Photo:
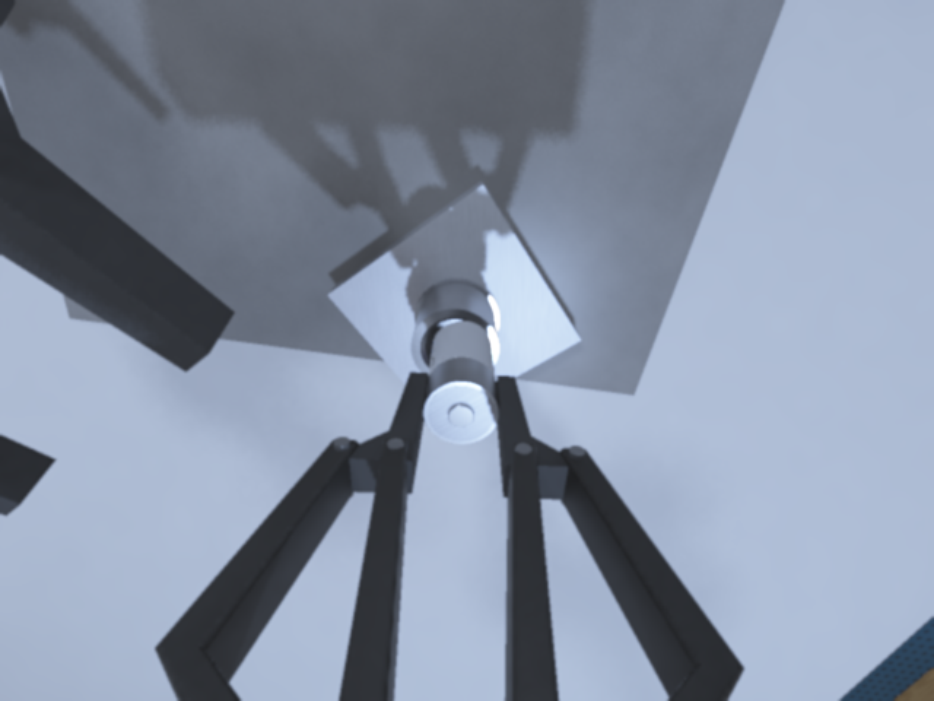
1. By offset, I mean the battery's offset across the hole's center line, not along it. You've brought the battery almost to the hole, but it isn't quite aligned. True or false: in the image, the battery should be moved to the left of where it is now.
True
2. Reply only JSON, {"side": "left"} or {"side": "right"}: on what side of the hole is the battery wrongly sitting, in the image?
{"side": "right"}
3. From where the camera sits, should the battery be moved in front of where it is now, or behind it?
behind
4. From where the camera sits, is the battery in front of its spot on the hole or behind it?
in front
